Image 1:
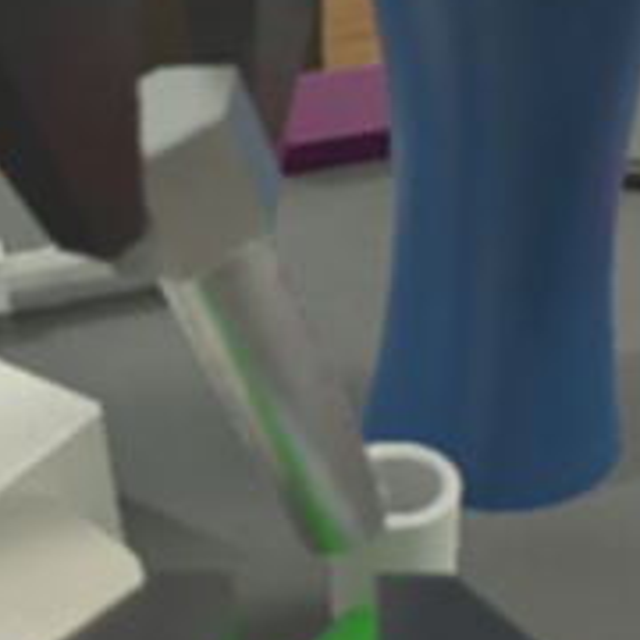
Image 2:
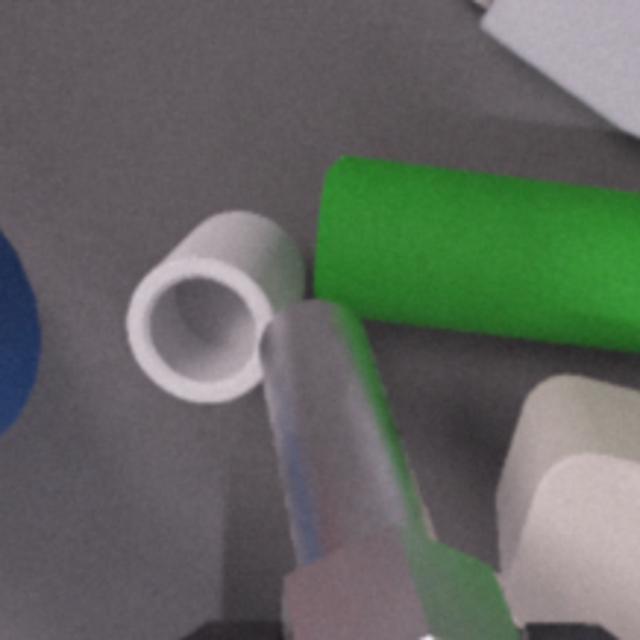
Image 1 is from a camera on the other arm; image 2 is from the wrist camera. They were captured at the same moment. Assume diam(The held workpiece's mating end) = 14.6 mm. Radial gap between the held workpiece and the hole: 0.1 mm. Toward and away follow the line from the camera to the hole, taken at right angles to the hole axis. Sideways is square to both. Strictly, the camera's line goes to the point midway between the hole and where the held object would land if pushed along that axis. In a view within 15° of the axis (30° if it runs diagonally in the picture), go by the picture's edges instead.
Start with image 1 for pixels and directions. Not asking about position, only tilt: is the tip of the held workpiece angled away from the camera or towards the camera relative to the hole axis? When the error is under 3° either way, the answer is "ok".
Away
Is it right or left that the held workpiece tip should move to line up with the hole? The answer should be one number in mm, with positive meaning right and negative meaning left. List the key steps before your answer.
Tip at [341, 516], hole at [394, 482]
Gap along the axis ≈ 4.8 mm
Pushed straight in, it lands at [342, 541]
Its miss has a component of 52.1 px left
Scale that way ≈ 6.6 px/mm
Offset = 52.1 / 6.6 = 7.9 mm
=> 7.9
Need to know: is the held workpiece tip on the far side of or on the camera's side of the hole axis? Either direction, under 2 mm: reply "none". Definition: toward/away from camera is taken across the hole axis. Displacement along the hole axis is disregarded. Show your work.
Image 1: tip at [341, 516], hole at [394, 482]
Image 2: tip at [313, 349], hole at [202, 333]
Let g be the gap along the axis, d the offset away from image 1's camera, and s the offset to the right in image 1
s ≈ -7.9 mm
In image 1 it looks -5.1 mm out along the axis: 0.77 g + 0.64 d + 0.02 s = -5.1
In image 2 it looks -6.8 mm out along the axis: 0.34 g + 0.85 d - 0.4 s = -6.8
Solving: g = 5.0 mm, d = -13.7 mm
=> Camera's side
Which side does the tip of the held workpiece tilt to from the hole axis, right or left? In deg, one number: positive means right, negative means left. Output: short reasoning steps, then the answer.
Tip at [341, 516]
50 mm back along its center line: [208, 243]
If it were straight, that would be at [334, 203]
The difference has a component of 124.1 px left
At about 8.33 px/mm, that's 124.1 / 8.33 = 14.9 mm
Its rear end leans asin(14.9 / 50) = 17° that way, so its tip points right
=> 17
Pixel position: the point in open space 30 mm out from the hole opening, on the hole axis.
[395, 317]
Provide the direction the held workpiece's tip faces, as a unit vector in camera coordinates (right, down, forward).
[0.32, 0.68, 0.66]
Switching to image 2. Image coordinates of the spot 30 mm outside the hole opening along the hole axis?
[149, 407]
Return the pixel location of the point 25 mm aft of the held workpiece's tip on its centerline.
[341, 455]
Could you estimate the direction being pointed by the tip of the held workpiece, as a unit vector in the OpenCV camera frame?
[-0.21, -0.60, 0.77]
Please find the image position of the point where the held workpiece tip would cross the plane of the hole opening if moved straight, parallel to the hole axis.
[317, 339]
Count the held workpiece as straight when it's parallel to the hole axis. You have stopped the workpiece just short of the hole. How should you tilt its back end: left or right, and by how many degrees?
Left, 18°
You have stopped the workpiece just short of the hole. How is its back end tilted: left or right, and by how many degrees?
Right, 18°
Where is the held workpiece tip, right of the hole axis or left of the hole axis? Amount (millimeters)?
13.9 mm right
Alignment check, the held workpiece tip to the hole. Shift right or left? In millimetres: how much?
13.9 mm left
